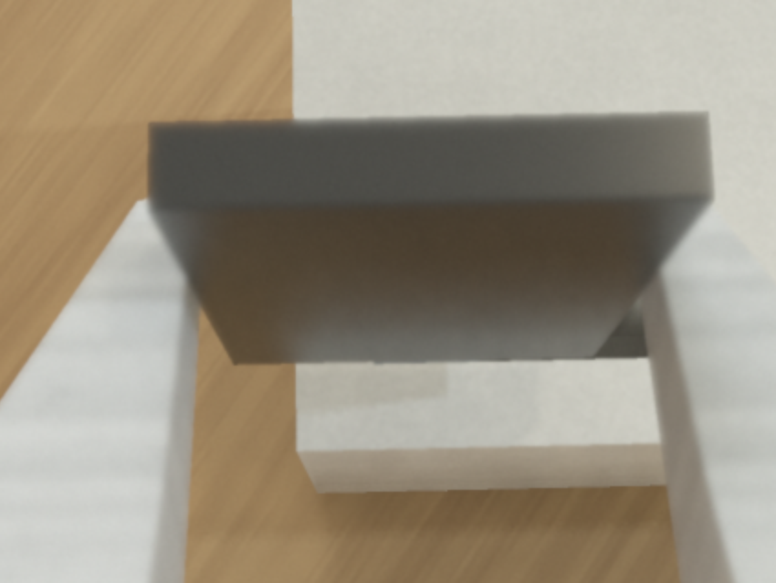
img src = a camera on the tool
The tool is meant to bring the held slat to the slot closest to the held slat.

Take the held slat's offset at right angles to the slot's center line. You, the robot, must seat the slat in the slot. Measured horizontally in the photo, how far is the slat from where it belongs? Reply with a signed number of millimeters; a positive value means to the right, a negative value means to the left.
-12.2 mm
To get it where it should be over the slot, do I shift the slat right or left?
right
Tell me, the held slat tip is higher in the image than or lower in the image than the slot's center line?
Lower
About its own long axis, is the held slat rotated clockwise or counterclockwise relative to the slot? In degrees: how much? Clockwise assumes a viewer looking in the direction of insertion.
0.0°
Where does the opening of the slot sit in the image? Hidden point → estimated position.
(540,329)
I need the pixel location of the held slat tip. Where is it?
(412,333)
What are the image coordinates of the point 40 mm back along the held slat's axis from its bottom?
(425,203)
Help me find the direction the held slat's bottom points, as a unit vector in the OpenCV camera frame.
[-0.01, 0.21, 0.98]
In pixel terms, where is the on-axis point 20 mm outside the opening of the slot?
(565,281)
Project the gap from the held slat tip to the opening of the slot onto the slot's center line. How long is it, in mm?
Hard to tell when looking along the axis: roughly 6 to 21 mm. A side view would help.
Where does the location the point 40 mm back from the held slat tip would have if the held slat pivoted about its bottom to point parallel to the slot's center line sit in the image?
(424,203)
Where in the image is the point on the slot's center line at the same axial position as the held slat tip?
(554,304)
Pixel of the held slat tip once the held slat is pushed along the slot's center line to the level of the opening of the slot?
(410,356)
